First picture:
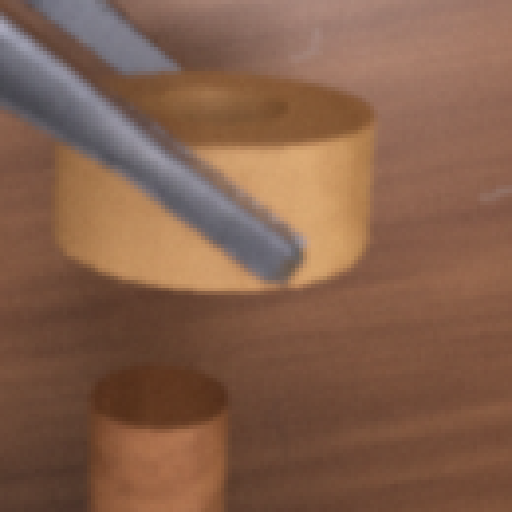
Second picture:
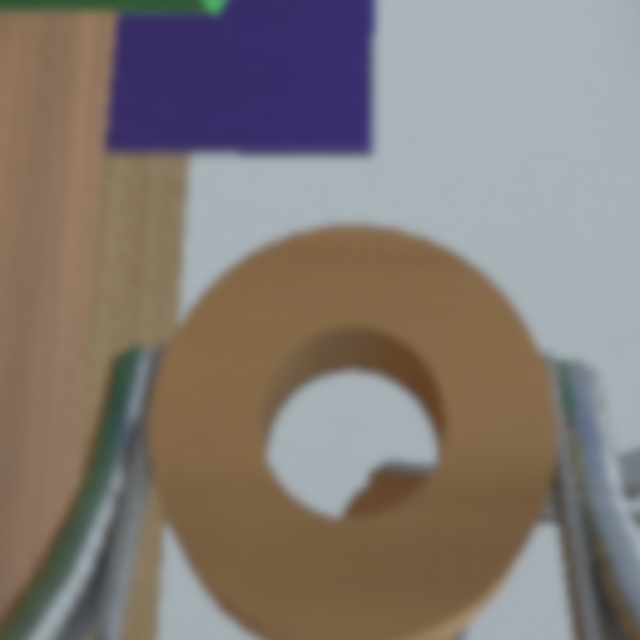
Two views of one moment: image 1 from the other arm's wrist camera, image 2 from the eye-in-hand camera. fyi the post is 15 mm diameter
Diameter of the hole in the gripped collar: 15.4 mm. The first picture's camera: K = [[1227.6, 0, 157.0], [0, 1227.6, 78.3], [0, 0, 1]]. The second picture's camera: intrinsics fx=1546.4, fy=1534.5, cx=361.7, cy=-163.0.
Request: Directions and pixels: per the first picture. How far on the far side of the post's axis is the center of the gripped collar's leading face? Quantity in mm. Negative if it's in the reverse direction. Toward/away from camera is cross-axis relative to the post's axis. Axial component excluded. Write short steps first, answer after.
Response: Leading end at [209, 232], post at [159, 396]
Gap along the axis ≈ 16.6 mm
Pushed straight on, it lands at [204, 373]
Its miss has a component of 24.5 px farther from the camera
Scale that way ≈ 4.21 px/mm
Offset = 24.5 / 4.21 = 5.8 mm
Final answer: 5.8

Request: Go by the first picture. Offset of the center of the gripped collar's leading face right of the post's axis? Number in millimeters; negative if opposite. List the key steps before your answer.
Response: Leading end at [209, 232], post at [159, 396]
Gap along the axis ≈ 16.6 mm
Pushed straight on, it lands at [204, 373]
Its miss has a component of 44.5 px right
Scale that way ≈ 9.15 px/mm
Offset = 44.5 / 9.15 = 4.9 mm
Final answer: 4.9
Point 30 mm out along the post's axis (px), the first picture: [166, 124]
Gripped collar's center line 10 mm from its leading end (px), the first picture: [212, 143]
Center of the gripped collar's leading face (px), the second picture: [352, 458]
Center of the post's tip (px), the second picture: [408, 552]
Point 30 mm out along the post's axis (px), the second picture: [421, 486]
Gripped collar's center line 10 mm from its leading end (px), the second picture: [353, 431]
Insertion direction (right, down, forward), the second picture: [-0.01, 0.56, 0.83]
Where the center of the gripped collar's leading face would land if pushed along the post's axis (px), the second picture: [351, 496]

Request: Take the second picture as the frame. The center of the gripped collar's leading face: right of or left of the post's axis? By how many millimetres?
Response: 5.6 mm left

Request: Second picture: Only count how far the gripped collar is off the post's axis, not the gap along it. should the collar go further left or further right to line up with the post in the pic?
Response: further right
